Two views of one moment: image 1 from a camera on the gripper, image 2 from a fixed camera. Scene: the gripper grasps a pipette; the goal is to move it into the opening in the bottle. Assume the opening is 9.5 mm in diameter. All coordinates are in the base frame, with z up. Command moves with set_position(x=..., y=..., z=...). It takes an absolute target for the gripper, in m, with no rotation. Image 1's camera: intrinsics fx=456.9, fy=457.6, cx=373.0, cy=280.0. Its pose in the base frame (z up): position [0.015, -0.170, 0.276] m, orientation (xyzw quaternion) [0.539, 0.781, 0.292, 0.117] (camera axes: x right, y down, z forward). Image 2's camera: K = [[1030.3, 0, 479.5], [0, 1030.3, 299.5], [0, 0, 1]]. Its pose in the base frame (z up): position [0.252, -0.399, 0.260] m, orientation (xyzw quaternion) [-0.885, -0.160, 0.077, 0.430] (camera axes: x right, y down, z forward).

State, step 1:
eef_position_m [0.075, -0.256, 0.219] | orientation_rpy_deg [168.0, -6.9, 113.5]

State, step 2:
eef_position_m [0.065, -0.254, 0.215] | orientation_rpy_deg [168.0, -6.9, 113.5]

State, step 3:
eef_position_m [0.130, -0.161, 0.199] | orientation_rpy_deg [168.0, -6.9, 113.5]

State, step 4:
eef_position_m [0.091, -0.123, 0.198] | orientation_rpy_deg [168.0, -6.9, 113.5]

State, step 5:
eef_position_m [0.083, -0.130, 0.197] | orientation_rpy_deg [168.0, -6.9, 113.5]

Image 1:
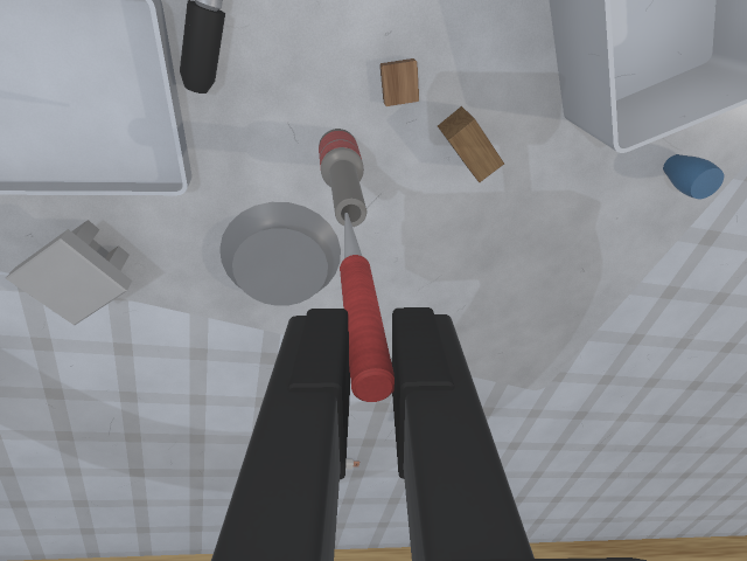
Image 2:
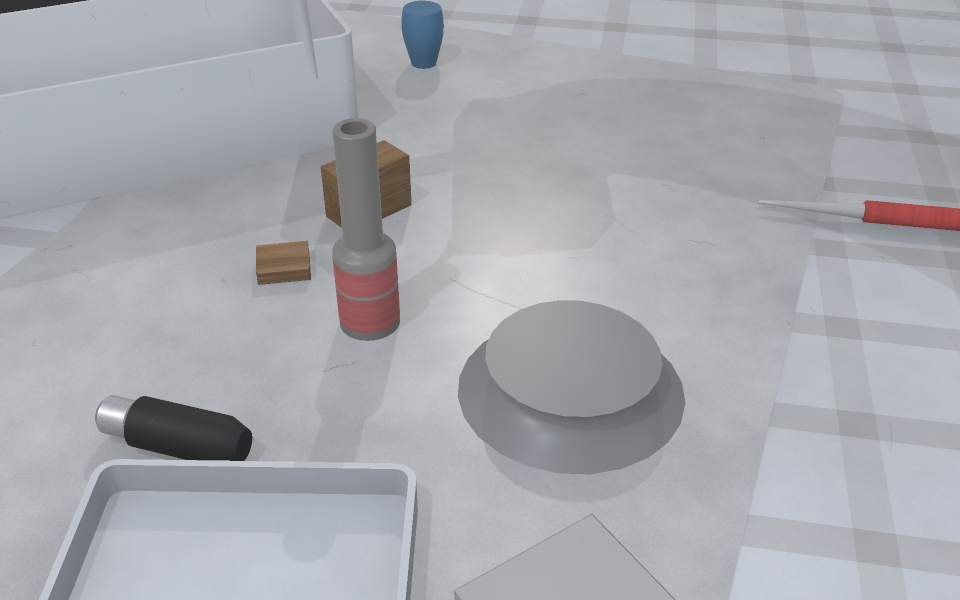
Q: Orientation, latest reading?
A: [168.0, -6.9, 113.5]

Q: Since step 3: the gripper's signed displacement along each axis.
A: [-0.047, 0.031, -0.002]
